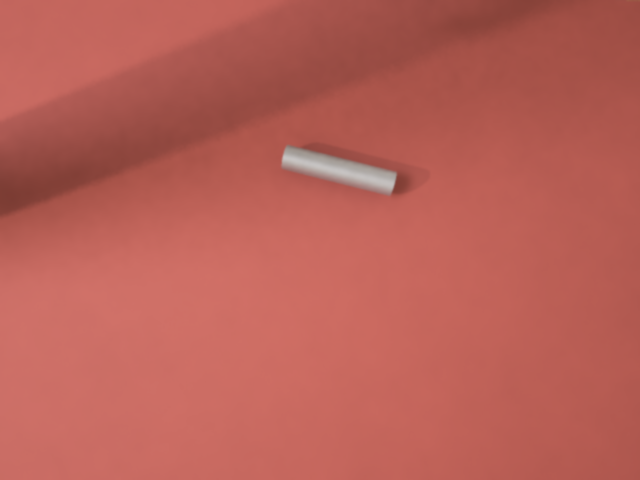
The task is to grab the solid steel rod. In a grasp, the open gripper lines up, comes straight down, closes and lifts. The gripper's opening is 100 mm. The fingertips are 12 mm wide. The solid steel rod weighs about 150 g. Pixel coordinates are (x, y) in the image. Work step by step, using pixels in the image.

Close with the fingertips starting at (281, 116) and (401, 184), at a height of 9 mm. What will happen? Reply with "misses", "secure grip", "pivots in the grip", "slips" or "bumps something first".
Way in: clear.
The fingers overlap it by 9 mm from their tips.
They meet a corner or a slope.
That's too steep for friction to hold.
Answer: slips
